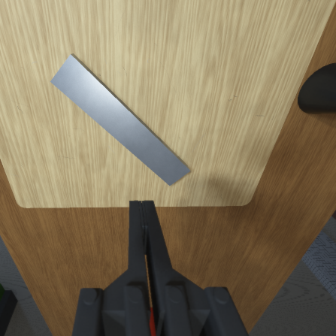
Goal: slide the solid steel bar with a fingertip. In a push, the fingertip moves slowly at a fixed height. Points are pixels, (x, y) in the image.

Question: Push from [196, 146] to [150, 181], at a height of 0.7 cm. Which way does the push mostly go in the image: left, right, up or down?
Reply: left

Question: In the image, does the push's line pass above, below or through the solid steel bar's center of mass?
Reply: Below it

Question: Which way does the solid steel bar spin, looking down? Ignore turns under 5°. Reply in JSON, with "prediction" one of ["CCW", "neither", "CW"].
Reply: {"prediction": "CW"}
